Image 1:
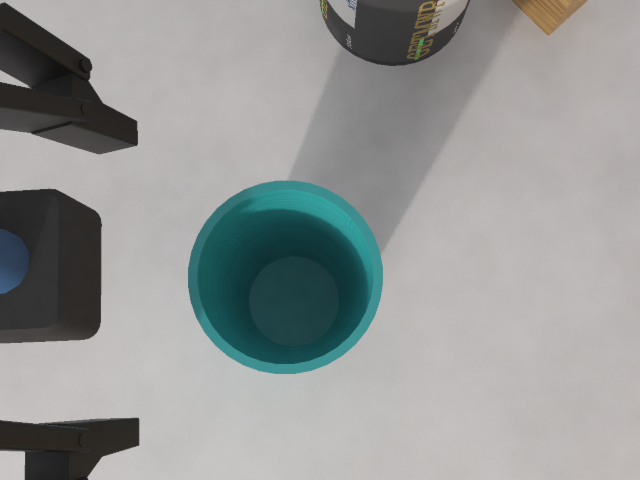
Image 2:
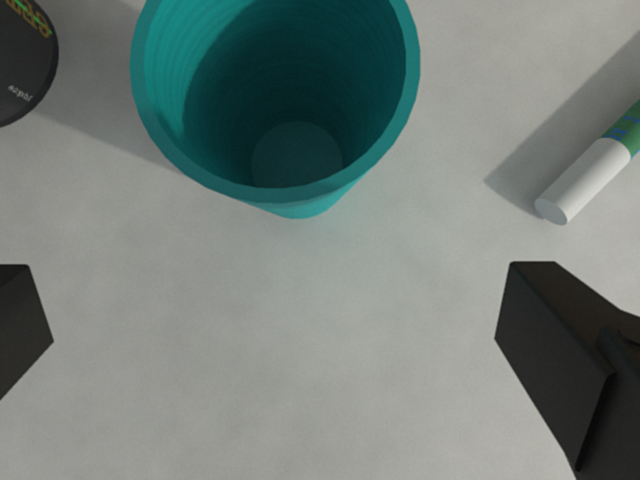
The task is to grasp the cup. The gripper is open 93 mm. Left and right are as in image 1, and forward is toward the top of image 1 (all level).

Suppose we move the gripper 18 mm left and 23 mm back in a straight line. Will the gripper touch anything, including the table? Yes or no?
No
